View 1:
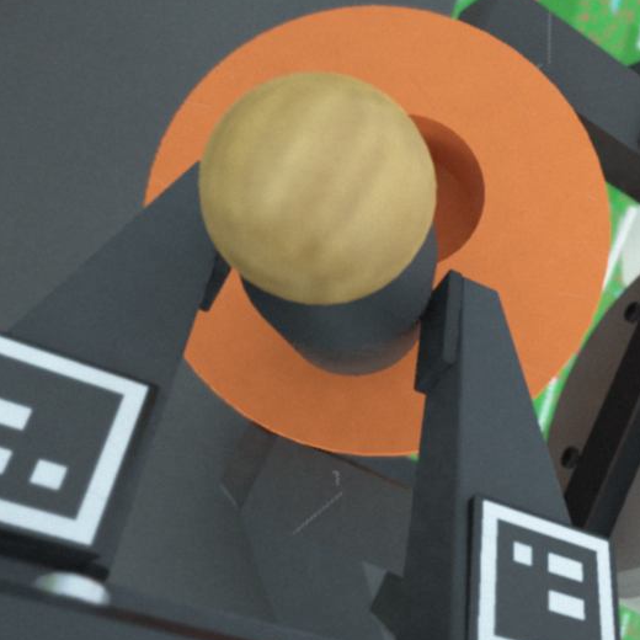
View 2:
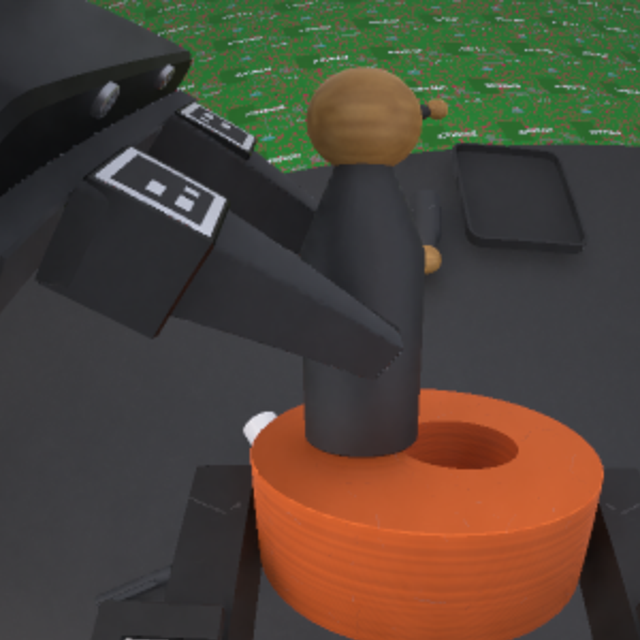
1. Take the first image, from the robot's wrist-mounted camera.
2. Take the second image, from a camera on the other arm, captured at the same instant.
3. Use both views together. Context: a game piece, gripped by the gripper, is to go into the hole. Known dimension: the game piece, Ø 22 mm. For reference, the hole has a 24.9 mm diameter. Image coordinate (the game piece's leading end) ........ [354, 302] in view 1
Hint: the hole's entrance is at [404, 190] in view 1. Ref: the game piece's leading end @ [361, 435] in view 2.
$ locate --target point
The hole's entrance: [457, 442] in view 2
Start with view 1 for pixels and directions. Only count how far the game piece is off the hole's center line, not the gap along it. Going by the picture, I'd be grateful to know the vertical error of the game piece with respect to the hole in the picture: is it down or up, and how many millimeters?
Down, 17.9 mm
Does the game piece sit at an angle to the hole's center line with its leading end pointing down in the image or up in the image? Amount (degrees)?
0.0 deg
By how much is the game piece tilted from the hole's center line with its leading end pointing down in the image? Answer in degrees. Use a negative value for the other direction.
0.0
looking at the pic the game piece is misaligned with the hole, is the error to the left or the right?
to the left
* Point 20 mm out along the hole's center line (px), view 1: [405, 148]
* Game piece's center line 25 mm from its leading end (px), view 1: [344, 269]
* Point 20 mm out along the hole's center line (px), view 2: [464, 345]
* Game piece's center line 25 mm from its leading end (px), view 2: [362, 309]
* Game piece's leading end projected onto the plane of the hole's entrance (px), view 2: [361, 443]
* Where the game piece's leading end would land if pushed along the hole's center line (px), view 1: [354, 304]
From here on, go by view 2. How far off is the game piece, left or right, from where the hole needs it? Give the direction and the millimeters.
19.1 mm left
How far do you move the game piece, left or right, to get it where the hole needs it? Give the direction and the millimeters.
19.1 mm right
